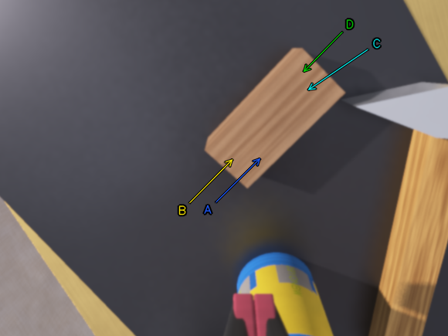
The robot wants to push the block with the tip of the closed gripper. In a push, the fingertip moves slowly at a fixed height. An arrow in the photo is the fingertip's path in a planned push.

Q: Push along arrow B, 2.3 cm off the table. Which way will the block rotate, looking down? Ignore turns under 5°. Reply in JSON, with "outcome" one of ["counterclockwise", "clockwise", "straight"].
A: {"outcome": "straight"}
